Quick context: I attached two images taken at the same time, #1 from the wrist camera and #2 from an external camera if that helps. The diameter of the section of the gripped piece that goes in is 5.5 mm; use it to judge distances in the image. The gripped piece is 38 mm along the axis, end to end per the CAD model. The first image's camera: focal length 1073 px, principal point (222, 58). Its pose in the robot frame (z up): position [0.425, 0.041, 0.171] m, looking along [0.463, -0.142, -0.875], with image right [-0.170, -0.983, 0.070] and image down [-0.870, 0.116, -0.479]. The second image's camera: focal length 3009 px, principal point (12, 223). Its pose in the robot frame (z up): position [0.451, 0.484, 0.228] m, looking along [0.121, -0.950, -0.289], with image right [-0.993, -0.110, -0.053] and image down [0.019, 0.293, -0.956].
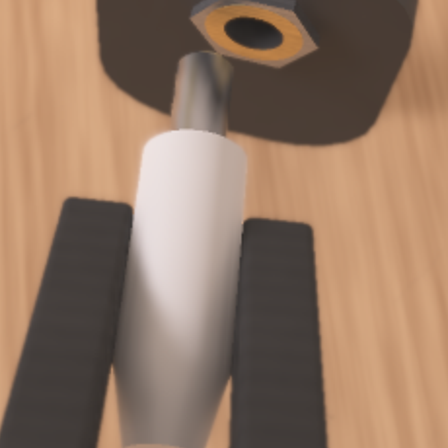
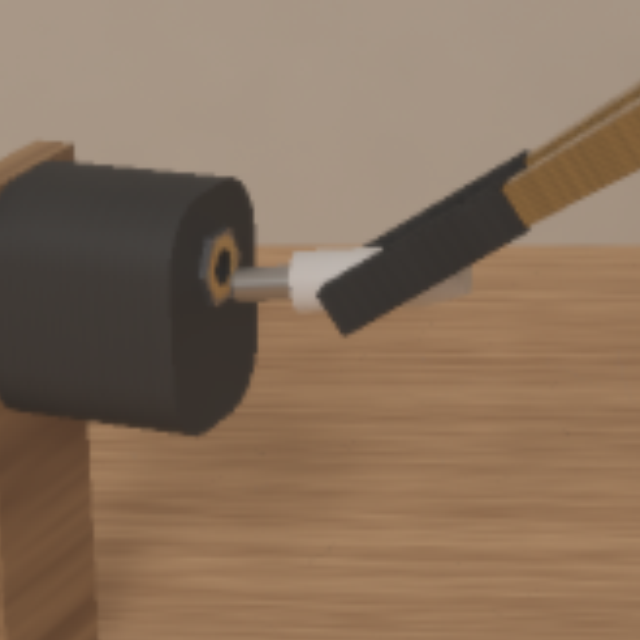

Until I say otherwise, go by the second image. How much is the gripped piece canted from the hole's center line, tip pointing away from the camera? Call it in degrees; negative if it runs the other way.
-5
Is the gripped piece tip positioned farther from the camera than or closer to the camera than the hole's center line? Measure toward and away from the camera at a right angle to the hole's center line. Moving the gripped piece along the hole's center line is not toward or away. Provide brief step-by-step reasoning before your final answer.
The second image: tip at (233, 285), hole at (223, 267)
The first image: tip at (206, 62), hole at (253, 33)
Let g be the gap along the axis, d the offset away from the second image's camera, and s the offset downward in the second image
s ≈ 2.7 mm
In the second image it looks 1.9 mm out along the axis: 0.91 g + 0.41 d = 1.9
In the first image it looks -3.9 mm across the axis (right is positive): 0.95 d - 0.31 s = -3.9
Solving: g = 3.5 mm, d = -3.2 mm
Final answer: Closer
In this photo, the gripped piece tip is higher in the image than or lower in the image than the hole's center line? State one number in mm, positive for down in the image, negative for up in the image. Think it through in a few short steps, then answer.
Tip at (233, 285), hole at (223, 267)
Gap along the axis ≈ 3.6 mm
Pushed straight in, it lands at (212, 283)
Its miss has a component of 17.1 px down in the image
Scale that way ≈ 6.27 px/mm
Offset = 17.1 / 6.27 = 2.7 mm
Final answer: 2.7
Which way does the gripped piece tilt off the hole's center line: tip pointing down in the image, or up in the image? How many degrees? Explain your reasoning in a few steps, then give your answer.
Tip at (233, 285)
30 mm back along its center line: (415, 276)
If it were straight, that would be at (409, 306)
The difference has a component of 29.8 px up in the image
At about 6.49 px/mm, that's 29.8 / 6.49 = 4.6 mm
Its tail end leans asin(4.6 / 30) = 9° that way, so its tip points down in the image
Final answer: Down, 9°
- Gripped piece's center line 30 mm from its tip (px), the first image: (172, 355)
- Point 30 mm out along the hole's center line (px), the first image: (181, 325)
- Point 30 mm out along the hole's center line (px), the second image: (397, 286)
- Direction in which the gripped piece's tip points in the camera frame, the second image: [-0.92, 0.05, 0.39]
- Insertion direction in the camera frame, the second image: [-0.87, -0.10, 0.48]
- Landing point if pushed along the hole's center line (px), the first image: (214, 32)
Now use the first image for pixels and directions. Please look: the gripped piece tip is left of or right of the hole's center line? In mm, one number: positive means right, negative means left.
-3.9
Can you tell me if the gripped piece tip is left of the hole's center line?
Yes
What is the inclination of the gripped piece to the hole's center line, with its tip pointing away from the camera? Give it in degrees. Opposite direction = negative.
7
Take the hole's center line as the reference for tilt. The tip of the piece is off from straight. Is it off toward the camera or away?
away
